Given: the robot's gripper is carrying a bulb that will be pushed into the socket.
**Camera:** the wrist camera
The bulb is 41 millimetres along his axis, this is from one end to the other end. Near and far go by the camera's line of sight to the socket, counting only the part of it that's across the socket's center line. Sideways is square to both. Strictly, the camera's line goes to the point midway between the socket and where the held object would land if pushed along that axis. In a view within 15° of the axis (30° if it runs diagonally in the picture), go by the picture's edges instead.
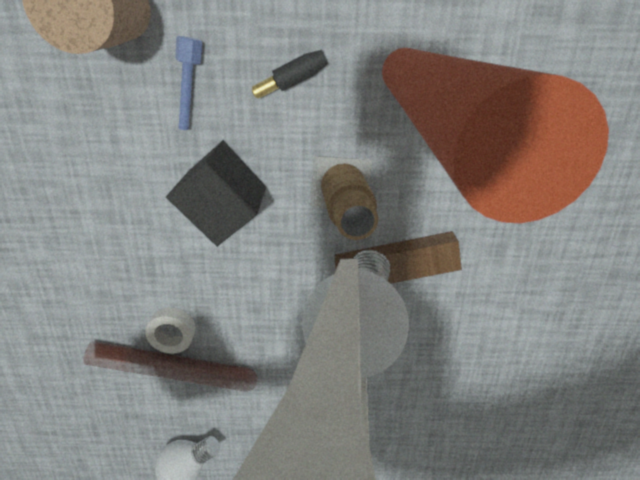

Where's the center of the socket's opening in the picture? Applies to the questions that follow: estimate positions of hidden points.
(357, 221)
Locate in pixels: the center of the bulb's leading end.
(371, 265)
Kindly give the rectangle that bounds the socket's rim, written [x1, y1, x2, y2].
[341, 205, 374, 236]
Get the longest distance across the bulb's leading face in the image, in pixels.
37
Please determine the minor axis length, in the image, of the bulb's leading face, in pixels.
31
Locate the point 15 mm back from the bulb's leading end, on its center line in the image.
(363, 294)
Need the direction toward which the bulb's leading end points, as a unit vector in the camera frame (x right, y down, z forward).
[0.25, -0.48, 0.84]
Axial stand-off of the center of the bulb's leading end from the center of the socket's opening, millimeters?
33 mm
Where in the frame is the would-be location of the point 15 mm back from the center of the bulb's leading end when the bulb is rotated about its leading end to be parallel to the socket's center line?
(381, 292)
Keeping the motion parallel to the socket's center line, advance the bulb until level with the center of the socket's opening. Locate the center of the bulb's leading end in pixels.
(354, 221)
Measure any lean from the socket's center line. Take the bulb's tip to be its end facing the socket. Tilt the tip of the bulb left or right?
Left
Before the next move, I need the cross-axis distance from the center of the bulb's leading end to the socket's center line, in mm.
1
